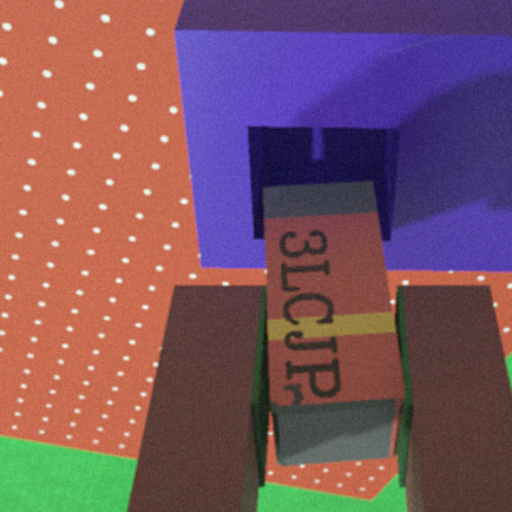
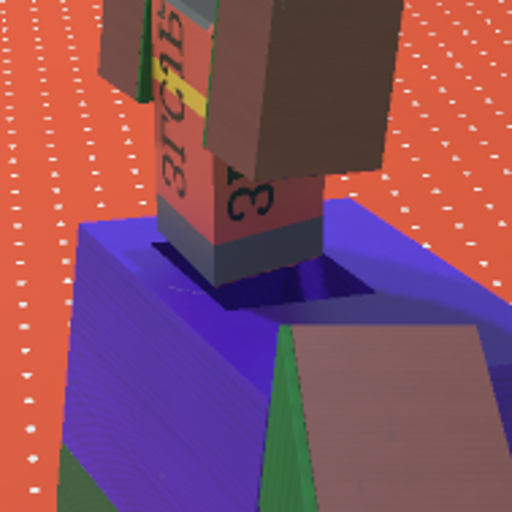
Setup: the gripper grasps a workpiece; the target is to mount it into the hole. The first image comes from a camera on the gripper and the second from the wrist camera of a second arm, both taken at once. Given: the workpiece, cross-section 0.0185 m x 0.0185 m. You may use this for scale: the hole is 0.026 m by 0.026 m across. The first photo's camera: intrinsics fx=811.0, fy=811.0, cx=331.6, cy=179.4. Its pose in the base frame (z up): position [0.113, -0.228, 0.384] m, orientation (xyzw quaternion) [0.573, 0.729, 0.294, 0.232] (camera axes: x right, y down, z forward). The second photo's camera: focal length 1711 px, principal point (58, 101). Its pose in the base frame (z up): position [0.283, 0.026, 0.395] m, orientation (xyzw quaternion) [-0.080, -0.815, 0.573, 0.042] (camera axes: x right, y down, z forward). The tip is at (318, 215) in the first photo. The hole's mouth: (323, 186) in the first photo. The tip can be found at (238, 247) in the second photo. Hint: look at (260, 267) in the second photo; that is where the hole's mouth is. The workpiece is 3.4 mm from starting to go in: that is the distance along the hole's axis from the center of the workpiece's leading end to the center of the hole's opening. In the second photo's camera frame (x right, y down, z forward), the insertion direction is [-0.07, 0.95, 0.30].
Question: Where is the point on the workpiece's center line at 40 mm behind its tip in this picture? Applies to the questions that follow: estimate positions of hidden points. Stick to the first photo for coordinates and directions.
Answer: (337, 426)
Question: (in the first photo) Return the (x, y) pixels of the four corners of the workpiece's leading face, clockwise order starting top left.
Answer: (268, 186), (366, 181), (363, 241), (273, 247)
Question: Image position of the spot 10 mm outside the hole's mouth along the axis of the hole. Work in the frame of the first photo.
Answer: (322, 223)
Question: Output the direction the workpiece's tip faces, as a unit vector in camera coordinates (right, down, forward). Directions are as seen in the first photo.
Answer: [-0.08, -0.74, 0.67]
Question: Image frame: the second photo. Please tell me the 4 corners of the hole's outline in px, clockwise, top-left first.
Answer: (149, 243), (291, 229), (378, 292), (226, 311)
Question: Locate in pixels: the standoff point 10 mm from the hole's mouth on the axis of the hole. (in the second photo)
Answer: (267, 206)
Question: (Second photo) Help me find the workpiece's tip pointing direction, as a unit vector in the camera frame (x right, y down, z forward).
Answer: [0.05, 0.90, 0.43]
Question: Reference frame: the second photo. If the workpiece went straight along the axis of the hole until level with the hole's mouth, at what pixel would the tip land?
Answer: (236, 267)
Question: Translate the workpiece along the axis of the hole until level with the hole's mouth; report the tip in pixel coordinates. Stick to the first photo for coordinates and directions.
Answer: (318, 203)
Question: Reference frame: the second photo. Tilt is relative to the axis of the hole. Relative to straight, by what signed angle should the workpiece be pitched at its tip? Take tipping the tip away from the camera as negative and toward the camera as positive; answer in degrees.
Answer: +9°
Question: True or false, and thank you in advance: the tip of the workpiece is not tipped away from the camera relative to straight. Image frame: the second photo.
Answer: False
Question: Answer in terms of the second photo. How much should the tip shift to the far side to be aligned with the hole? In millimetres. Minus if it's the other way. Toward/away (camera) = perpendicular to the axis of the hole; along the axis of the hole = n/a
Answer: 1
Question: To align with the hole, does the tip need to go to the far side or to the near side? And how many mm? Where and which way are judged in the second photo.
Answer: far side, 1 mm
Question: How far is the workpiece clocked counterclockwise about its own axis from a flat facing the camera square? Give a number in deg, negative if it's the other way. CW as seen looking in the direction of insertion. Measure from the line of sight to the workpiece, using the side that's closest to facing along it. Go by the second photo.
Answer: 29
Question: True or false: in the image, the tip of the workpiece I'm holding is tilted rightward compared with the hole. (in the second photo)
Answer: True
